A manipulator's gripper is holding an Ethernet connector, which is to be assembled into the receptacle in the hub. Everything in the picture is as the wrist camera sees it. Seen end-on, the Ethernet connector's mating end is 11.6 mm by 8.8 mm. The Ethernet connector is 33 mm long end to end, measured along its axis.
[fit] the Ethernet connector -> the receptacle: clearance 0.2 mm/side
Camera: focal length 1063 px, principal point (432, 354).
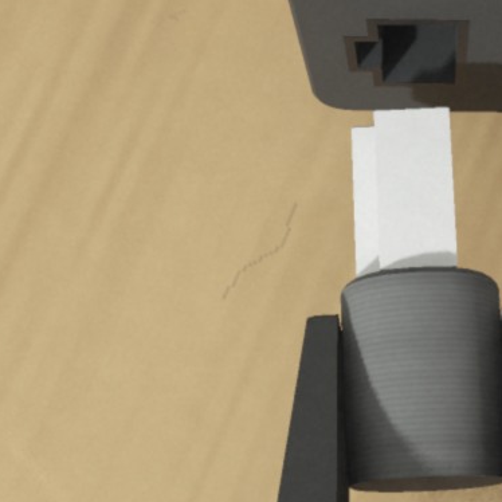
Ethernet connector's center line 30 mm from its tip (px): (427, 454)
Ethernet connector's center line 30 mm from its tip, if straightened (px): (407, 456)
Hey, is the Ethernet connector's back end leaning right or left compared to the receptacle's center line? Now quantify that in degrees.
right, 3°
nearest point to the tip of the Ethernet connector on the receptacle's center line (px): (417, 123)
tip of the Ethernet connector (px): (412, 134)
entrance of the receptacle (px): (418, 55)
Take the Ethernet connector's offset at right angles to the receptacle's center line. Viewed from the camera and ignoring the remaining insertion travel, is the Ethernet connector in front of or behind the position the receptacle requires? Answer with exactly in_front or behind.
behind
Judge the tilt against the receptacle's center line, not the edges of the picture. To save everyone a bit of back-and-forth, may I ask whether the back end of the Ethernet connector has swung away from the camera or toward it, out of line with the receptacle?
Toward
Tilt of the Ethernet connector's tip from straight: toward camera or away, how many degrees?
Away, 3°
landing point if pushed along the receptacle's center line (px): (413, 67)
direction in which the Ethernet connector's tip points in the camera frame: [-0.05, -0.98, 0.21]
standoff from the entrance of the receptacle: 6.6 mm
